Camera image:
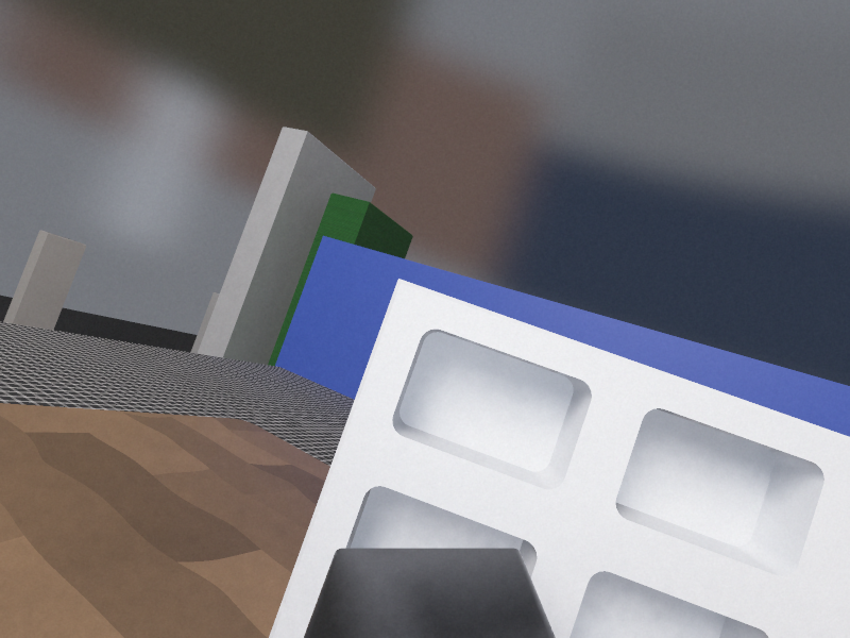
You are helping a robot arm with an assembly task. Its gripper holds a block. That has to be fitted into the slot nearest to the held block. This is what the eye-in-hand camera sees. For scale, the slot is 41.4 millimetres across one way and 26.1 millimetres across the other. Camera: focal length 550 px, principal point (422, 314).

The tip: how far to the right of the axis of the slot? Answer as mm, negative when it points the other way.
-1.1
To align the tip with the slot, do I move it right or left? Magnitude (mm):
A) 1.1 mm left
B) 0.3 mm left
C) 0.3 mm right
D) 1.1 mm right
D
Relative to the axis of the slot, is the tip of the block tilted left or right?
Left
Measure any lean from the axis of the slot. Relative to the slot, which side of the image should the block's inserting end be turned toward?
Right
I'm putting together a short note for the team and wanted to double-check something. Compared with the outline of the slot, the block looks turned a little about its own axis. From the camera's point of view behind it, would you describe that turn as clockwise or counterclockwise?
Counterclockwise
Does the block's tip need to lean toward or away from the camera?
It needs to lean away from the camera.
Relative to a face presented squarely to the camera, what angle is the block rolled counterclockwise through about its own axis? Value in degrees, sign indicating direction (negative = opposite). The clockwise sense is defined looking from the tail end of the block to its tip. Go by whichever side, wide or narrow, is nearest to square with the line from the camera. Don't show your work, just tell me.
-1
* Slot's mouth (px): (435, 568)
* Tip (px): (427, 601)
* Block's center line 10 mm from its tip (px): (428, 631)
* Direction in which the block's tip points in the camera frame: [0.00, 0.00, 1.00]
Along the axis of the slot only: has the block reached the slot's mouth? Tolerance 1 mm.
No
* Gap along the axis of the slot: 17.3 mm
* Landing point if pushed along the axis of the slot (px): (430, 567)
